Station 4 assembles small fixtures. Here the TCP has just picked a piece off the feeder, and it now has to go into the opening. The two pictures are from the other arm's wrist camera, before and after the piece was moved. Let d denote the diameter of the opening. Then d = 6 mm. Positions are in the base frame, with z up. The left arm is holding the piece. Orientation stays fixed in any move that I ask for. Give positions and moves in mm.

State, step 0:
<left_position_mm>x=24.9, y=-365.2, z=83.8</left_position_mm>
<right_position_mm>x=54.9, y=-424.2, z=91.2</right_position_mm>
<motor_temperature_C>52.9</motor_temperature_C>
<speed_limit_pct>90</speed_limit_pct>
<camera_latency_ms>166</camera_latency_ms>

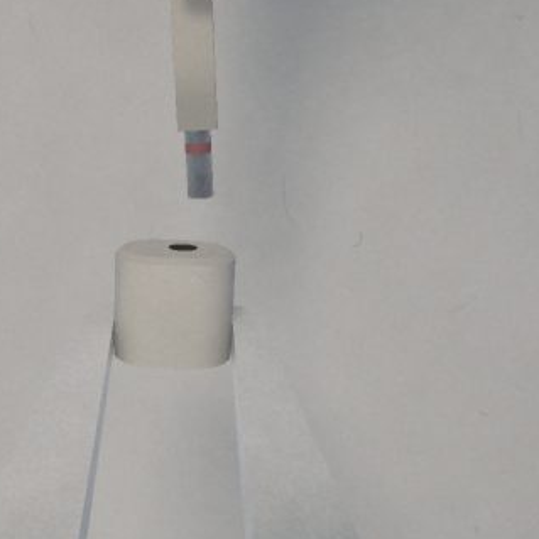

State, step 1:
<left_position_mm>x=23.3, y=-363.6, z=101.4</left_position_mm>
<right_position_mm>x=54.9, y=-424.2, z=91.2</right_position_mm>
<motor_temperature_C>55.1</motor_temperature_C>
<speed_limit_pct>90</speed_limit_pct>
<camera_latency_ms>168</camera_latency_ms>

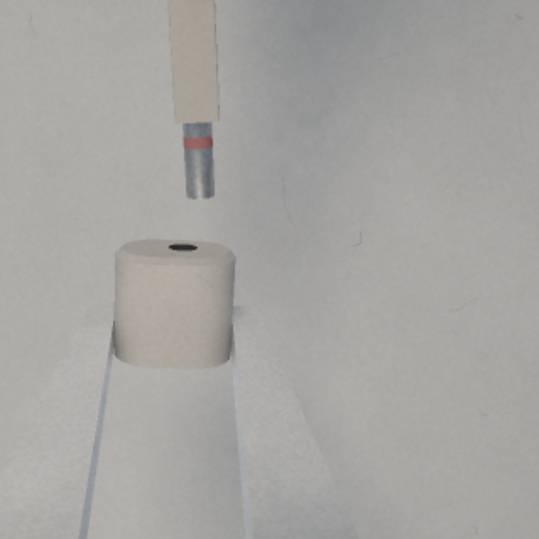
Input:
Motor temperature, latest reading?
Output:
55.1 C
